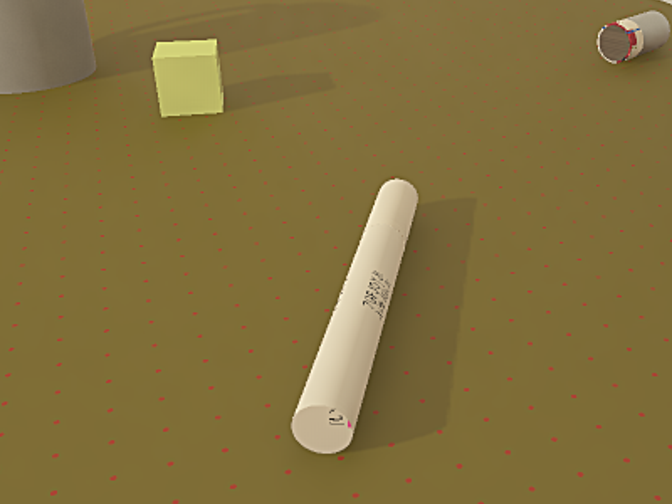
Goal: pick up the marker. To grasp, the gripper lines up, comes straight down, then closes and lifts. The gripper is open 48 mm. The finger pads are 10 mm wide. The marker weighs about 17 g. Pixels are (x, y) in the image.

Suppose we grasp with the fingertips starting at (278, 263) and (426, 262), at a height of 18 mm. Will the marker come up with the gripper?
No.
